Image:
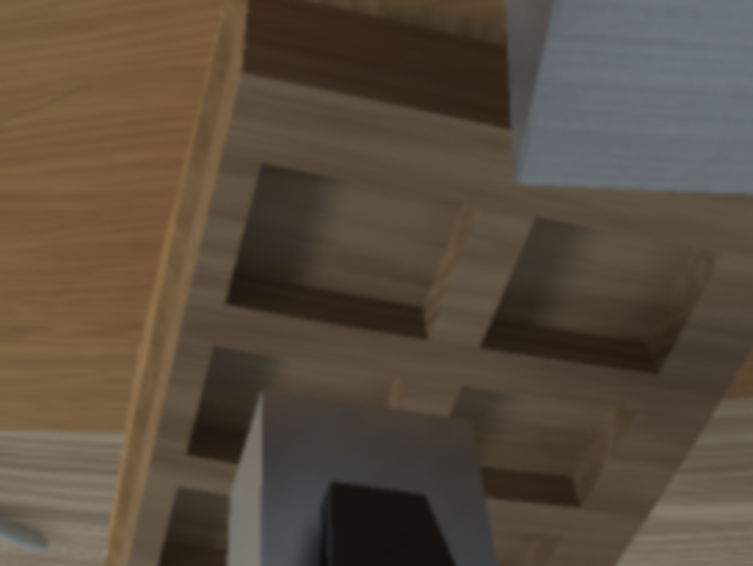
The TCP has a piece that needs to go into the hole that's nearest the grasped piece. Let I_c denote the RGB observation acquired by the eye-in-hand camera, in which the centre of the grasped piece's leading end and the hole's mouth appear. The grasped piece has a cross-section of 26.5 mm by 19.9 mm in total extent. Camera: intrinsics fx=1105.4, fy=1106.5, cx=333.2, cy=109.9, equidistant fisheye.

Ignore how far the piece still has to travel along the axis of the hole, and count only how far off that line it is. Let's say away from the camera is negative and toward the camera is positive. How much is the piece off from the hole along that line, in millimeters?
-7.6 mm

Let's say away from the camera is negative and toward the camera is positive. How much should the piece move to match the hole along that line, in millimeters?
+7.6 mm

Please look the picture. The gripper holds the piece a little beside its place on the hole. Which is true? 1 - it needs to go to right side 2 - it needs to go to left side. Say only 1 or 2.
1

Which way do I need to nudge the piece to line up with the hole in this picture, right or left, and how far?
Right, 2.4 mm
